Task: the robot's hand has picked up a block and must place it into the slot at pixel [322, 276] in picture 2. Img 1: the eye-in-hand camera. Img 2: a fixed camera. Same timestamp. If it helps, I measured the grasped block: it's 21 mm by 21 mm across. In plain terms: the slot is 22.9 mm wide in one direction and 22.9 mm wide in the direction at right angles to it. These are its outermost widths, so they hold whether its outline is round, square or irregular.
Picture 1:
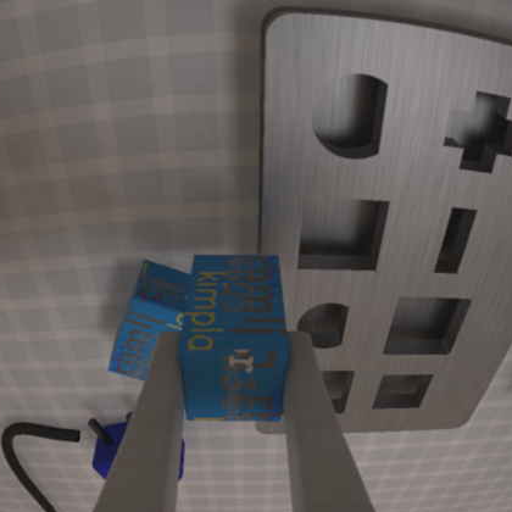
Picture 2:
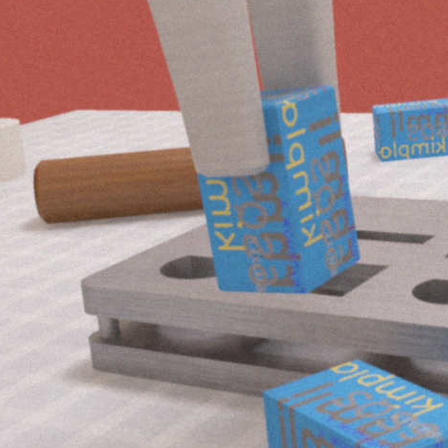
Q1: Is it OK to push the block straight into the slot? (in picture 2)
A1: Not yet. Tilt the block's tail end 4 degrees right, pivoting on its tip. Move the block 7 mm right and 30 mm away from the camera. Then push it straight in.

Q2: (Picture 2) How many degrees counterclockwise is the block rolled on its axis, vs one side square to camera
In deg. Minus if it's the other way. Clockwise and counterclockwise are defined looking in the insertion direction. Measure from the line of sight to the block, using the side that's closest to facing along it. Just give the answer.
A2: -35
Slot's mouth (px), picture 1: (342, 236)
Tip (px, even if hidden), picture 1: (236, 288)
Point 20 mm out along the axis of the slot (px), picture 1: (357, 281)
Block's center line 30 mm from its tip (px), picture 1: (234, 367)
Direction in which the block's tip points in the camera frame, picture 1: [0.02, -0.70, 0.72]
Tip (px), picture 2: (291, 276)
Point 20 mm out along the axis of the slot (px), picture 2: (315, 192)
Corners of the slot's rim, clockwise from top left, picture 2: (253, 287), (305, 258), (389, 266), (341, 297)
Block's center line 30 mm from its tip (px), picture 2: (266, 131)
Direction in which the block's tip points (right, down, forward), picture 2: [0.15, 0.96, 0.24]
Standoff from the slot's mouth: 10 mm
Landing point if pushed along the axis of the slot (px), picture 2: (295, 323)
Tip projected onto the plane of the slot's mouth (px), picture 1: (235, 265)
